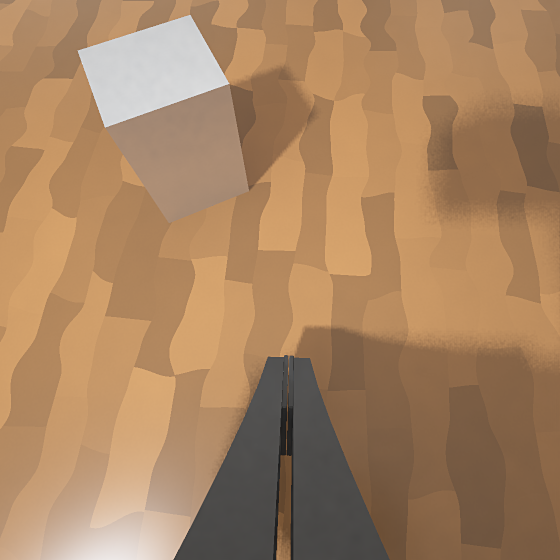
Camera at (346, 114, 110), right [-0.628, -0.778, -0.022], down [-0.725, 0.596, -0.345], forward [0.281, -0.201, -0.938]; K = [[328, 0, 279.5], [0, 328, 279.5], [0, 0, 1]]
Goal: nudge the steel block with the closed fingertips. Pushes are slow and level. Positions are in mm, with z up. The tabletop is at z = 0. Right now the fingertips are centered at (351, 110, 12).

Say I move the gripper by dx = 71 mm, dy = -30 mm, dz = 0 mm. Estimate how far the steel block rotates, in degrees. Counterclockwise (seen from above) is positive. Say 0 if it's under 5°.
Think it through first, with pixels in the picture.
The push goes from (288, 377) to (228, 166).
In the picture, it goes mostly up.
The center of mass is at (178, 133). Projected to the push's height, it's at (187, 156).
The push's line passes right of the center of mass.
Pushing up, right of the center of mass, turns it counterclockwise.
Answer: 20
